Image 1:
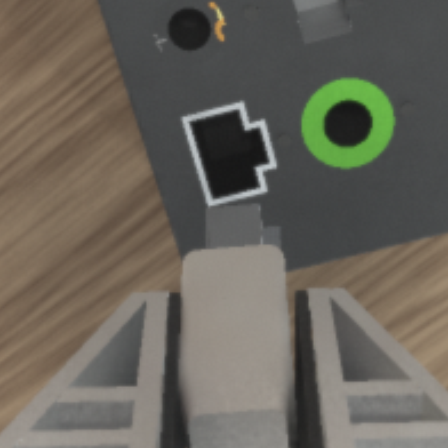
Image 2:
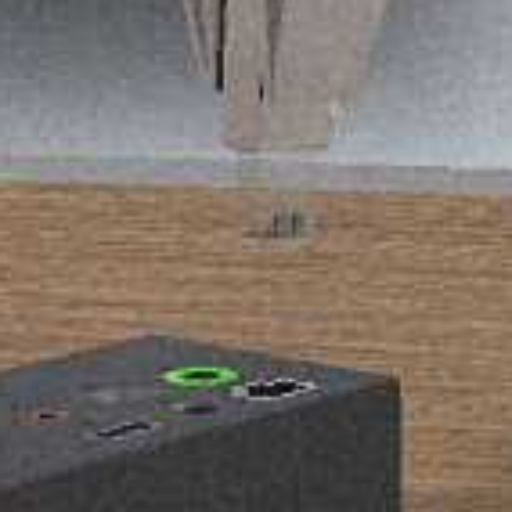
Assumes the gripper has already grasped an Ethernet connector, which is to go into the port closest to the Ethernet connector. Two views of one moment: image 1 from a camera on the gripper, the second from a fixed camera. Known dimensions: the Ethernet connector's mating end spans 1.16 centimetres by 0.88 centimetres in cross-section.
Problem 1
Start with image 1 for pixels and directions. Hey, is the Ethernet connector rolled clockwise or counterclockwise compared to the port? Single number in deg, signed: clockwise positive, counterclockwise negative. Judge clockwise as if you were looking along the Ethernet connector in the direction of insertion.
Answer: 10
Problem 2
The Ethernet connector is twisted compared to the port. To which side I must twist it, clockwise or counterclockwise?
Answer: Counterclockwise
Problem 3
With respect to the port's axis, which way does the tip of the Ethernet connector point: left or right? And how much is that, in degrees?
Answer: right, 1°
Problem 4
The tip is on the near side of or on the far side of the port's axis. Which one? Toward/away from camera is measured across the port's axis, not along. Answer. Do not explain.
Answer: far side
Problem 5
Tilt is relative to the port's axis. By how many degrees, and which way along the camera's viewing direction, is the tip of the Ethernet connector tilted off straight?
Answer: 3° toward the camera
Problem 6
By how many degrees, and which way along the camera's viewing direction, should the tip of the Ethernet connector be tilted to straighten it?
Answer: 3° away from the camera
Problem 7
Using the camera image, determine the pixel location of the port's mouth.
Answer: (225, 155)
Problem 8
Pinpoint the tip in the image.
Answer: (237, 246)
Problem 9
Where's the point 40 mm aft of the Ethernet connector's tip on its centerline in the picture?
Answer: (241, 440)
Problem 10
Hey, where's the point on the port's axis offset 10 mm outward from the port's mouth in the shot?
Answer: (226, 183)
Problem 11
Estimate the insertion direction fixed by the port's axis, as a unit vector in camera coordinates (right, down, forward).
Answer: [-0.05, -0.55, 0.83]
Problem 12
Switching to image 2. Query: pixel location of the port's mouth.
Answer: (275, 390)
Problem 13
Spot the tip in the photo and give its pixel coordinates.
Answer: (274, 234)
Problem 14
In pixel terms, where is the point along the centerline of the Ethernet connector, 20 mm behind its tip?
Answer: (278, 117)
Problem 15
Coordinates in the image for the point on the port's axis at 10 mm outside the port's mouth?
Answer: (274, 333)
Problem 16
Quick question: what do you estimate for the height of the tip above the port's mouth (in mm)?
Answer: 27.0 mm
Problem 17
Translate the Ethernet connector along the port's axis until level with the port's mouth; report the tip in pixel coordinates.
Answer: (277, 388)
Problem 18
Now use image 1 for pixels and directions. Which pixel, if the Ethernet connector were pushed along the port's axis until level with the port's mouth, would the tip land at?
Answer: (232, 162)
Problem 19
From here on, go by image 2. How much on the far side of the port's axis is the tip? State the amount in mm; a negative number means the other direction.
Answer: 1.4
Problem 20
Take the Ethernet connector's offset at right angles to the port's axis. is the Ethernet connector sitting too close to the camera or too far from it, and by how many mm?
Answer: too far from the camera, 1.4 mm
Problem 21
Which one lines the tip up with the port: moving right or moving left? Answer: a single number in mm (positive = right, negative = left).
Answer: -0.5
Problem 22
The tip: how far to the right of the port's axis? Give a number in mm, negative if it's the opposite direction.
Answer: 0.5
